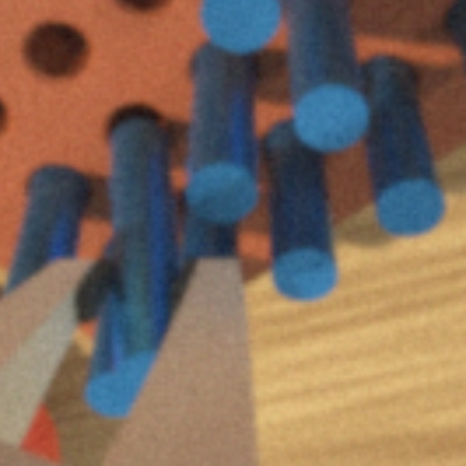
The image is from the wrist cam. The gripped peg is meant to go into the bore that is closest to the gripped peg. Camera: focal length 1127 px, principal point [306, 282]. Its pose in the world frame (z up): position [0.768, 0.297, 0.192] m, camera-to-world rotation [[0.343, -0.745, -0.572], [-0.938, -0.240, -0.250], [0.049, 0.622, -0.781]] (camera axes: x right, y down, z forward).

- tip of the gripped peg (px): [140, 144]
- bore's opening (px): [138, 132]
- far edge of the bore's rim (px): [135, 157]
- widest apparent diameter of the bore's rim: 61 px
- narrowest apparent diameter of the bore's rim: 52 px
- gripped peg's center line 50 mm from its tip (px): [150, 354]
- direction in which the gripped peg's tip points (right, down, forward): [-0.14, -0.66, 0.74]
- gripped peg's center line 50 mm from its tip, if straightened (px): [115, 340]
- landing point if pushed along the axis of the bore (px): [141, 137]
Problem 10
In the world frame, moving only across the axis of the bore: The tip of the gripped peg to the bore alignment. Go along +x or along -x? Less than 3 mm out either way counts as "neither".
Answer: neither
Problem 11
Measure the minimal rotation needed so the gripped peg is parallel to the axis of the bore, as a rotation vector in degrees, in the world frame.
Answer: [-6, 2, 0]
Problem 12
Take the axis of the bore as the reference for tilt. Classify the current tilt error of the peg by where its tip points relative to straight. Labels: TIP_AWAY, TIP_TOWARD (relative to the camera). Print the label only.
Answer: TIP_TOWARD
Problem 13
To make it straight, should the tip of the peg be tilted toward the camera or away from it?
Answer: The tip should be tilted 2.4° away from the camera.
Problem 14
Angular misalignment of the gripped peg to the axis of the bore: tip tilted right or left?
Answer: left
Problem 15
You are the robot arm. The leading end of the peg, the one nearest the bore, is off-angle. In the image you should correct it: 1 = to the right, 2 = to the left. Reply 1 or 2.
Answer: 1
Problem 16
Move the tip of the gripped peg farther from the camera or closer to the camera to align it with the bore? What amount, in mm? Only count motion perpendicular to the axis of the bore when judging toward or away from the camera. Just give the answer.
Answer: closer, 1 mm
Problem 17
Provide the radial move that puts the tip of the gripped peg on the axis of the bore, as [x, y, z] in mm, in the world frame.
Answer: [0.8, 0.6, 0.0]
